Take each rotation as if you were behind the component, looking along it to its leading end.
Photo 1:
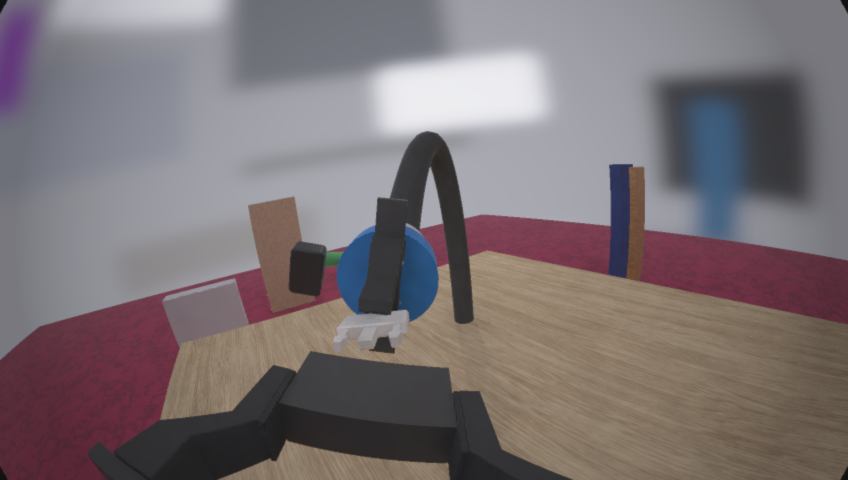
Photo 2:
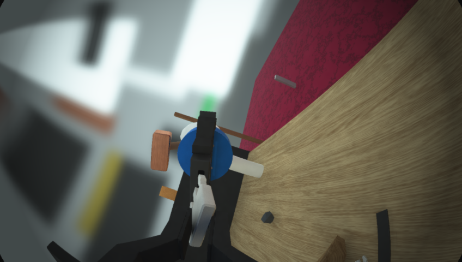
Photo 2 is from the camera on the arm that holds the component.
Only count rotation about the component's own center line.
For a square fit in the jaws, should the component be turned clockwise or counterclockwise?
Counterclockwise

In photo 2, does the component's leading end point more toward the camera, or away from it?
Away
